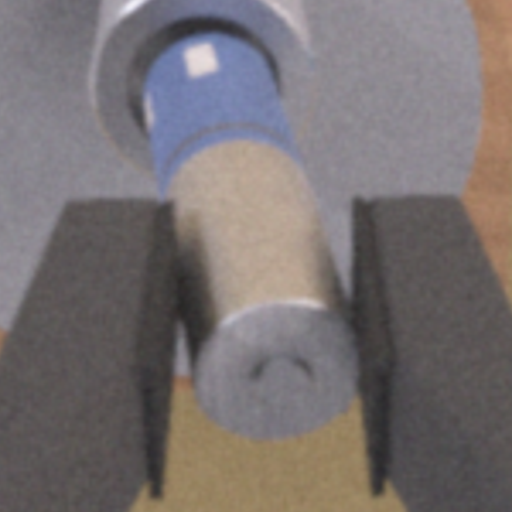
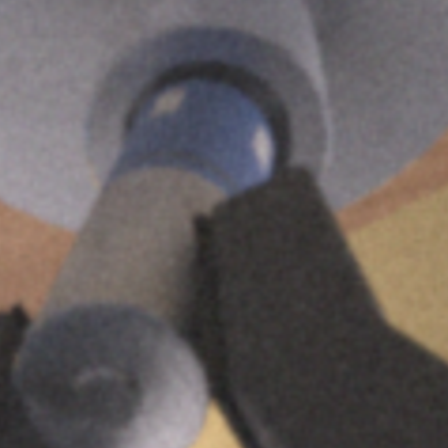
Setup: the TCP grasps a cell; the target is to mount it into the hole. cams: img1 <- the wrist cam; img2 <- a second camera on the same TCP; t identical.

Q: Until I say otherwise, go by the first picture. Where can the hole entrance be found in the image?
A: (203, 89)

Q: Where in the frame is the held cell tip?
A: (208, 93)

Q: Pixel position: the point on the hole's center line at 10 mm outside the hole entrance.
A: (204, 126)

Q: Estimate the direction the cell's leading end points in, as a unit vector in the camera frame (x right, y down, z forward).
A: [-0.16, -0.54, 0.83]

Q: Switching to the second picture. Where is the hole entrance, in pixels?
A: (207, 142)

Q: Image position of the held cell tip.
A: (202, 148)

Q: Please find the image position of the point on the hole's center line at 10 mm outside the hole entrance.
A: (206, 181)

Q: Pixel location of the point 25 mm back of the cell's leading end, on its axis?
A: (163, 250)

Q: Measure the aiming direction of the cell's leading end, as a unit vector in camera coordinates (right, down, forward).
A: [0.16, -0.43, 0.89]

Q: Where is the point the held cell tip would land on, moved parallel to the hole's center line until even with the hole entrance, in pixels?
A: (202, 144)

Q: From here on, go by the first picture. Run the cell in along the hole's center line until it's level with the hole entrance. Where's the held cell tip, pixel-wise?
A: (208, 89)

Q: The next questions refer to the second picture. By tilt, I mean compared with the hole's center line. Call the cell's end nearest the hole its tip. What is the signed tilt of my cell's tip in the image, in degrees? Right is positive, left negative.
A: 7°

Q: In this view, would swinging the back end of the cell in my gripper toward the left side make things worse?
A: Yes

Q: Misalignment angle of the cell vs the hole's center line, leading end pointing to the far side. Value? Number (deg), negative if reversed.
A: 1

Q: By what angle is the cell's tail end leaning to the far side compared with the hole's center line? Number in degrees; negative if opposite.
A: -1

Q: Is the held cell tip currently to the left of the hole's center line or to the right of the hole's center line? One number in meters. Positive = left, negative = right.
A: 0.001
